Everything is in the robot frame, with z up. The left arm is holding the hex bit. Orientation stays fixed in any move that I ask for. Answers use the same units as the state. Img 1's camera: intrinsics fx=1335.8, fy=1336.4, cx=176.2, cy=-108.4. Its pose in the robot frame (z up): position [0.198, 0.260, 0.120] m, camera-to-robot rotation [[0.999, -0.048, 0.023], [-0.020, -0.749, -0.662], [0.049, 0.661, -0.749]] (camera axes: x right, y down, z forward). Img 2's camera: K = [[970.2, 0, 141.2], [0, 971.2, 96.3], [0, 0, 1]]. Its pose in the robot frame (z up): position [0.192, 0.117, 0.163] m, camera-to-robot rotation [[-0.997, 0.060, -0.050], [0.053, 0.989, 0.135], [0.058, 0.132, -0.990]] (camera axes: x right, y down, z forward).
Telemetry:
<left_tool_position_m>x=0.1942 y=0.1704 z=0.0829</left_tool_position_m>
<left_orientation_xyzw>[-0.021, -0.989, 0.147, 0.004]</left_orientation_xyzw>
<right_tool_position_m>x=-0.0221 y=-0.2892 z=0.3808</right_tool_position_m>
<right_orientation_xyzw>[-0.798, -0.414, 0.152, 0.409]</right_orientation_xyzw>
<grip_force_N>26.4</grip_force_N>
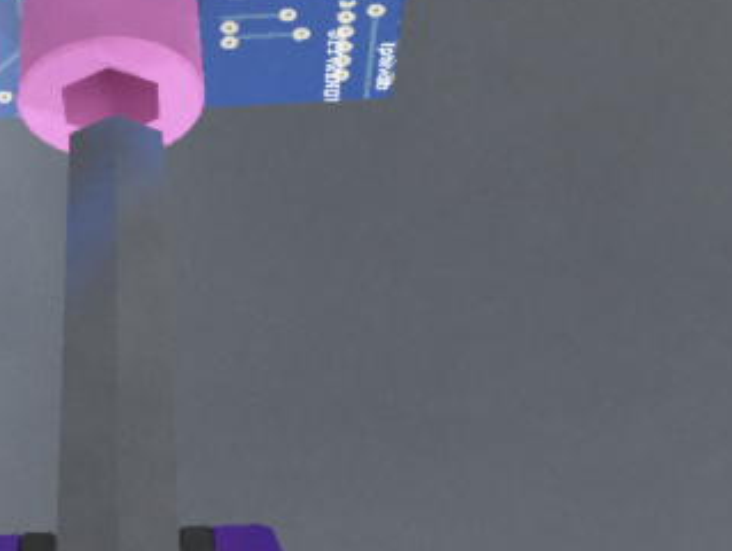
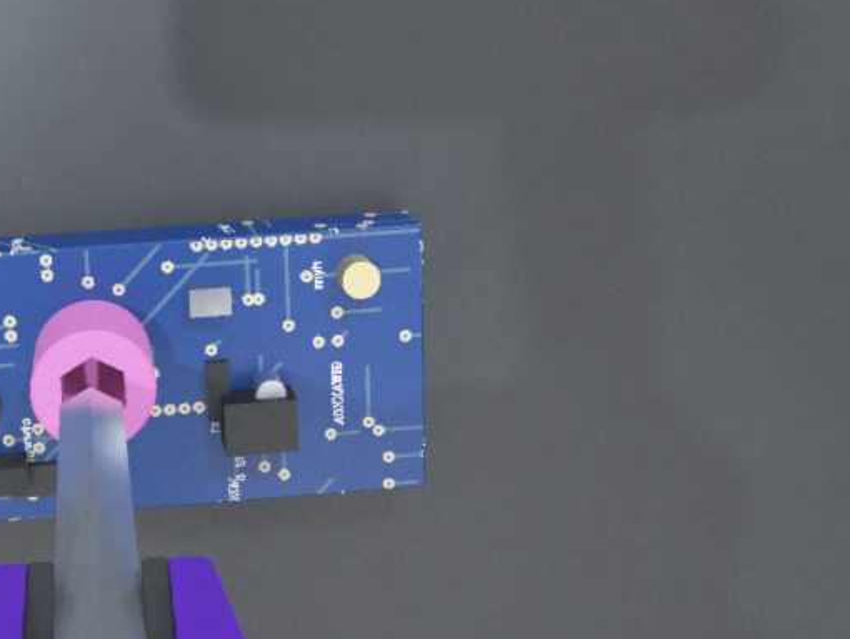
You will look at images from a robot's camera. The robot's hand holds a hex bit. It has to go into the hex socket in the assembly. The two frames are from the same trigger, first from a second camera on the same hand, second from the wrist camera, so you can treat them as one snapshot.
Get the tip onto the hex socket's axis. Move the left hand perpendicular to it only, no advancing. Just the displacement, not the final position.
x=-0.0004 y=-0.0010 z=0.0000
